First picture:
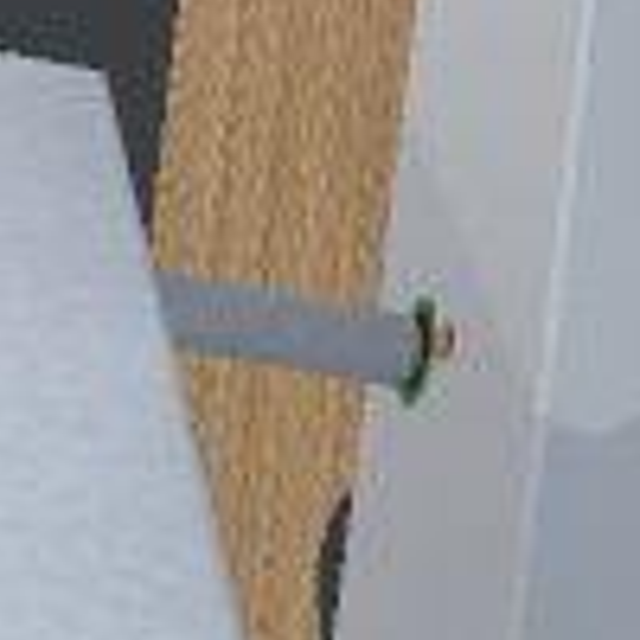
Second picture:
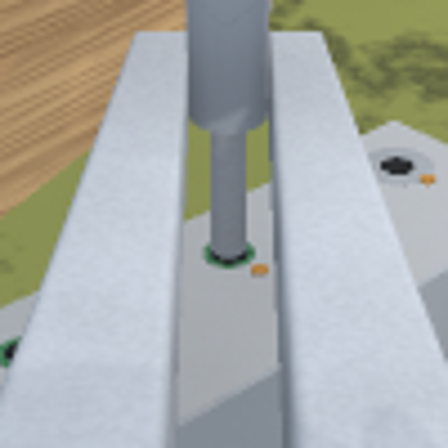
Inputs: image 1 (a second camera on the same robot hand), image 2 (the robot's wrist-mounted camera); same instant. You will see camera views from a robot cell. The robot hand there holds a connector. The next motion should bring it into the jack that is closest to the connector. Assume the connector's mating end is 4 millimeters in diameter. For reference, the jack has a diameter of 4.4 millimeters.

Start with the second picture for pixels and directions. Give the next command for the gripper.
It's lined up and straight, so slide it straight in.
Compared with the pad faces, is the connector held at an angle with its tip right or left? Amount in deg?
0°
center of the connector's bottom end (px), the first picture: x=413, y=352
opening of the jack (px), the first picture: x=416, y=352
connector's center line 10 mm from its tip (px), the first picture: x=232, y=320
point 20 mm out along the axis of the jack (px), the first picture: x=47, y=287
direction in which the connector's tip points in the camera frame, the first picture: [0.96, 0.17, 0.21]
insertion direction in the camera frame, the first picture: [0.96, 0.17, 0.21]
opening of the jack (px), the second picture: x=229, y=253
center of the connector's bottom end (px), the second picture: x=228, y=252
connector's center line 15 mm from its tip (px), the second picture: x=228, y=137
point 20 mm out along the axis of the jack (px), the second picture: x=228, y=99
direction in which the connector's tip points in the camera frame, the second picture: [0.00, 0.94, 0.33]
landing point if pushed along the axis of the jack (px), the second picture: x=228, y=253
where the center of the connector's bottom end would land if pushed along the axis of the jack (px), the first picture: x=416, y=353
